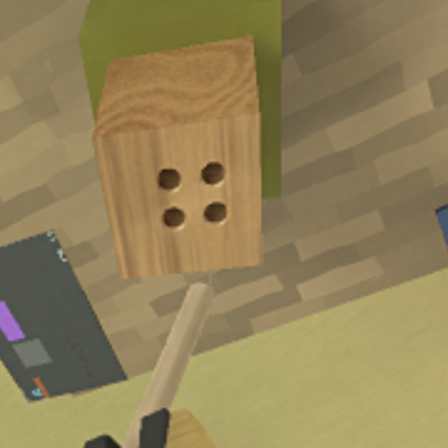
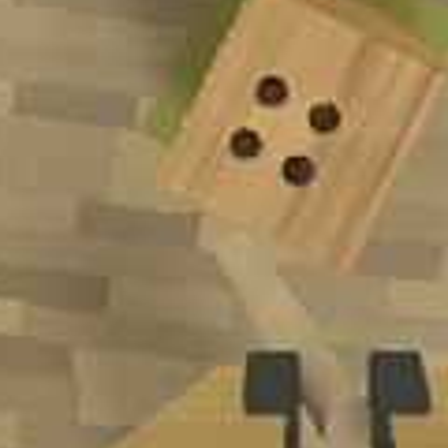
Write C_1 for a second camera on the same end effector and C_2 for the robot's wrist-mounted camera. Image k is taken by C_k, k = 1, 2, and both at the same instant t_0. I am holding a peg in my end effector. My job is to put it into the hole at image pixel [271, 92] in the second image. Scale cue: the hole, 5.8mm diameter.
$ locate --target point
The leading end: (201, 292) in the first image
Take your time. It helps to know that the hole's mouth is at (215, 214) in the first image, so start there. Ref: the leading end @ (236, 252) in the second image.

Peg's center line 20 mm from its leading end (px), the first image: (170, 368)
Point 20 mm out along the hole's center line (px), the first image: (216, 260)
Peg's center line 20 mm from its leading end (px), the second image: (279, 317)
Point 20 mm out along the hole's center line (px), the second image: (266, 121)
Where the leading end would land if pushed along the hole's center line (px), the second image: (254, 152)
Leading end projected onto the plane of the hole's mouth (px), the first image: (203, 174)

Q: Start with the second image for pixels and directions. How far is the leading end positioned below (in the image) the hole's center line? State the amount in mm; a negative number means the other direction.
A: 10.9

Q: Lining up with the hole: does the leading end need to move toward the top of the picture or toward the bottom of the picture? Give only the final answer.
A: Up

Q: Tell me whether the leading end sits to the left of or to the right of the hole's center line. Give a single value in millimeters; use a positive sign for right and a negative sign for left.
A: -3.1

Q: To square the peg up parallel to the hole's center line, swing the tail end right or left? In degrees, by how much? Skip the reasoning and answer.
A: 18 degrees left

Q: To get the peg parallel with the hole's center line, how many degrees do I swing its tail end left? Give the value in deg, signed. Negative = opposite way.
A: 18

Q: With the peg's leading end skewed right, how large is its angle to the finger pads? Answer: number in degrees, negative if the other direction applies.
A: -18
